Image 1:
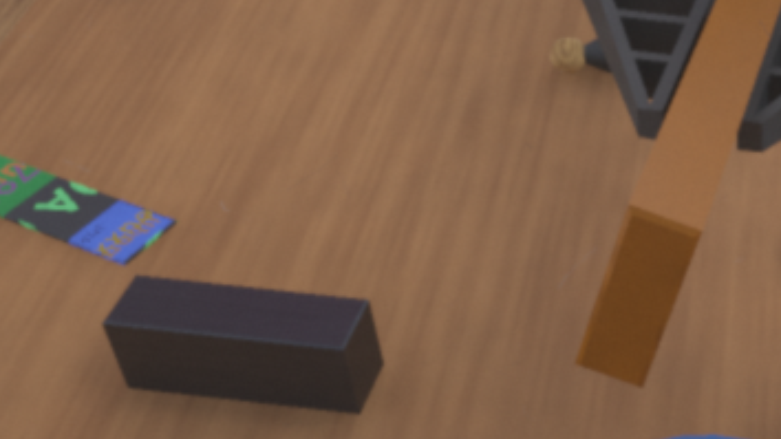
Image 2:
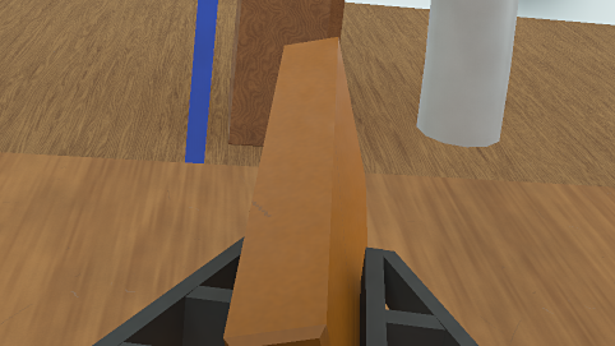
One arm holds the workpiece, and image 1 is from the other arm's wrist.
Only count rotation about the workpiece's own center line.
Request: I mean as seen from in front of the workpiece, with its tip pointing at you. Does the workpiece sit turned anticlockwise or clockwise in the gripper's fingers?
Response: clockwise

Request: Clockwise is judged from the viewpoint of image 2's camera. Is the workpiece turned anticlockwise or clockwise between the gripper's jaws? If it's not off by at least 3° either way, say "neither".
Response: anticlockwise

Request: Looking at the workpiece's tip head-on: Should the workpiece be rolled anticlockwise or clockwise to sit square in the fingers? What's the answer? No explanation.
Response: anticlockwise
